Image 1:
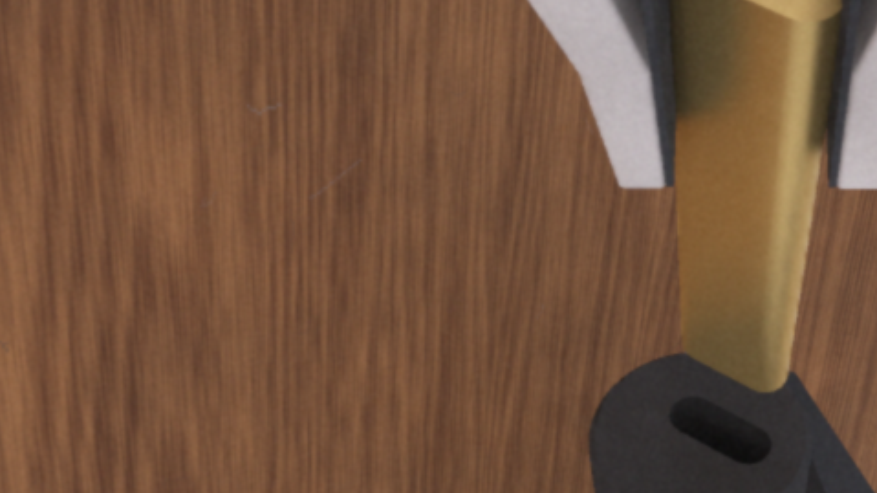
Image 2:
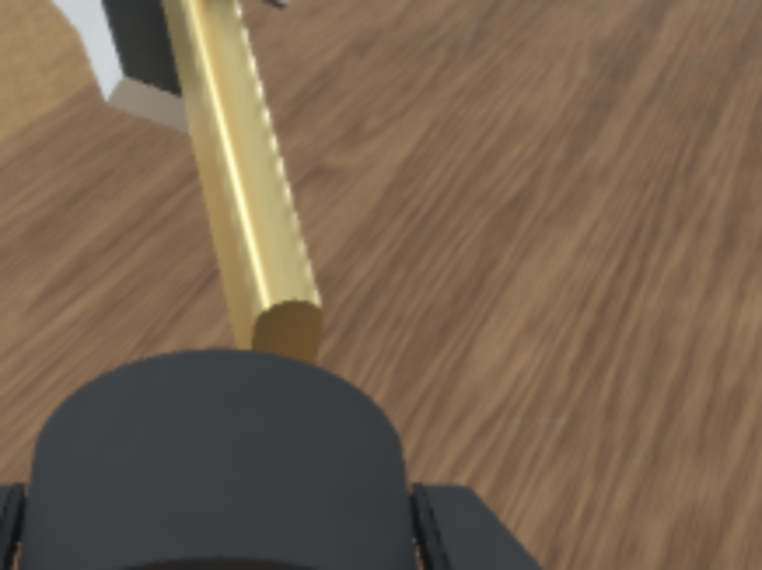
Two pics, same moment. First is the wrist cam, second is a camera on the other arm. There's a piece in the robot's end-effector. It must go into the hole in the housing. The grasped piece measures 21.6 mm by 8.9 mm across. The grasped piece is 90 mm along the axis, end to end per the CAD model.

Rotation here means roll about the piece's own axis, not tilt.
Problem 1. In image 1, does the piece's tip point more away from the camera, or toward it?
Away
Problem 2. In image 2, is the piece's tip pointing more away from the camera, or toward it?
Toward
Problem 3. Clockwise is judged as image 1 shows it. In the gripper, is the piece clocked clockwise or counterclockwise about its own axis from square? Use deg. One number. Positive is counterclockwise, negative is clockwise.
-30
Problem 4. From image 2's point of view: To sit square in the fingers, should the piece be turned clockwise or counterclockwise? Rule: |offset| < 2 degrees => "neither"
Clockwise
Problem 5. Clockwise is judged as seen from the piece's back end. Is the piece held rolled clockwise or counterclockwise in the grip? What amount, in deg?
Clockwise, 30 degrees
